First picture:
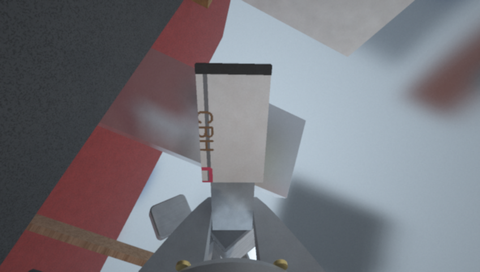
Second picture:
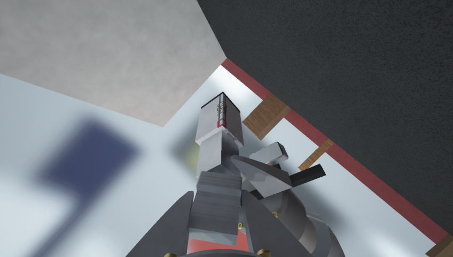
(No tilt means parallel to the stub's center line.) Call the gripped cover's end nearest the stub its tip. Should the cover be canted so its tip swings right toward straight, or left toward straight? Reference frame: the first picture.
Right

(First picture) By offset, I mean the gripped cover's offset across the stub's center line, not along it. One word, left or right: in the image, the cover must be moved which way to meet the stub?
right

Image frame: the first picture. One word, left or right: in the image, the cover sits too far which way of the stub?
left

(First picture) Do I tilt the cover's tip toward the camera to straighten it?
No.
